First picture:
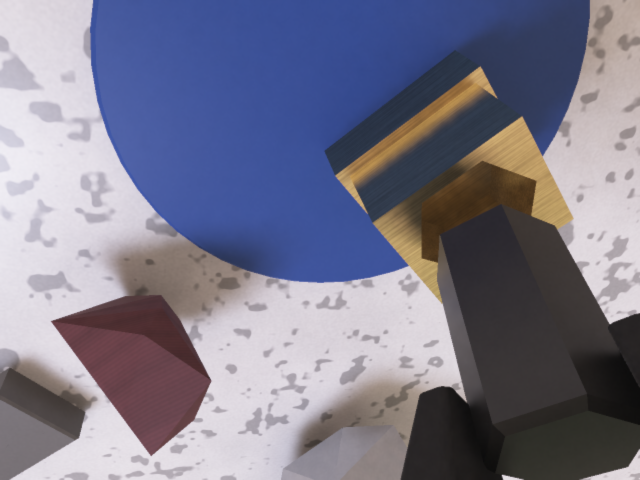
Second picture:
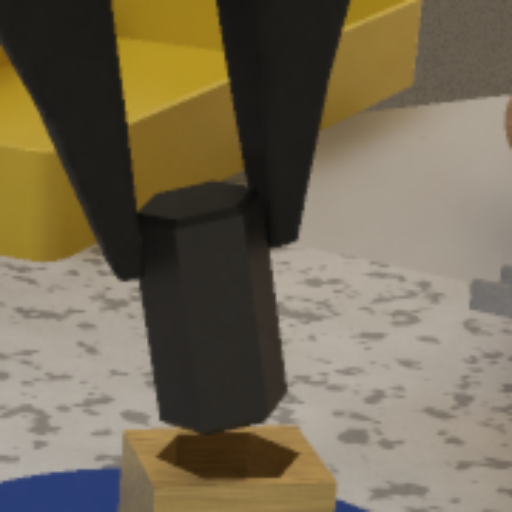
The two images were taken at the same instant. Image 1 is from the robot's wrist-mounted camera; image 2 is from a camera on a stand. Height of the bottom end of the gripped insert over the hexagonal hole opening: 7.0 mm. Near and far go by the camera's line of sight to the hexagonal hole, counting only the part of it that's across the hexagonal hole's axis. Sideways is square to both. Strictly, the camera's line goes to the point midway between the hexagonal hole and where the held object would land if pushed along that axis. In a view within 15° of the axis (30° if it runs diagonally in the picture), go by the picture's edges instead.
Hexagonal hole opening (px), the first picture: (477, 220)
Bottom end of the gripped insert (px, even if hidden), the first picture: (491, 249)
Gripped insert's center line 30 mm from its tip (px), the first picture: (559, 426)
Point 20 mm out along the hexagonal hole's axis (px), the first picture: (540, 298)
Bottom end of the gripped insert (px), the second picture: (224, 412)
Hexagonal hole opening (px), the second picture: (227, 455)
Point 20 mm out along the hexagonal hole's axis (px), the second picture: (238, 327)
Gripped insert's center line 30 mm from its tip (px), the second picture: (197, 219)
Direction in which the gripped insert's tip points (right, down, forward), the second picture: [0.20, 0.86, 0.46]
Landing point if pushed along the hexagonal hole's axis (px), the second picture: (221, 456)
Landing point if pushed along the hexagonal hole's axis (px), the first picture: (472, 225)
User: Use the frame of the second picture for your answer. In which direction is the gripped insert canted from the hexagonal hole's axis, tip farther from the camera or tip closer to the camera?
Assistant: Farther
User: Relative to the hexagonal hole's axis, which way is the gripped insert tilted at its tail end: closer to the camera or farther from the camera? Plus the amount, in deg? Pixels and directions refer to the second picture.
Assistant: Closer, 2°
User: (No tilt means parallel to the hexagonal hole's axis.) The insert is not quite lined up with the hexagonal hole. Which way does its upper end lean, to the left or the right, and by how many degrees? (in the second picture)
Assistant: To the left, 12°
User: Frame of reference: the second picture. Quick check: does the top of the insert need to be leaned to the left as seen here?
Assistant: No.
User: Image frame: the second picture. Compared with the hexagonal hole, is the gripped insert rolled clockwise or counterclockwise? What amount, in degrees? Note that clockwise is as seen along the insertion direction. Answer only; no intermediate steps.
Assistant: 0°
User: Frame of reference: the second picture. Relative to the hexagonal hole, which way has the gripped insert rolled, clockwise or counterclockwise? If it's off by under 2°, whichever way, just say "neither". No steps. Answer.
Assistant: neither
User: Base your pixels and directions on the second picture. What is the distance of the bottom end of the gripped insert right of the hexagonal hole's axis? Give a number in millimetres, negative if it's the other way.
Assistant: -1
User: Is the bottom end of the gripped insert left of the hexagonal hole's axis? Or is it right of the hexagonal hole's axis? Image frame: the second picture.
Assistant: Left
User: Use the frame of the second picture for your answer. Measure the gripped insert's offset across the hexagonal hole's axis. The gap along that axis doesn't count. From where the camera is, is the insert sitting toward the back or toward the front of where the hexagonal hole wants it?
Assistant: front
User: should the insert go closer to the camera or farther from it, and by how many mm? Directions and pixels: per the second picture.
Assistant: farther from the camera, 1 mm
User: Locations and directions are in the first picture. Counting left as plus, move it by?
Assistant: -1 mm
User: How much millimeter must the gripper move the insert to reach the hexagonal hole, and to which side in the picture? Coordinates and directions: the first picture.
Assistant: 1 mm to the right
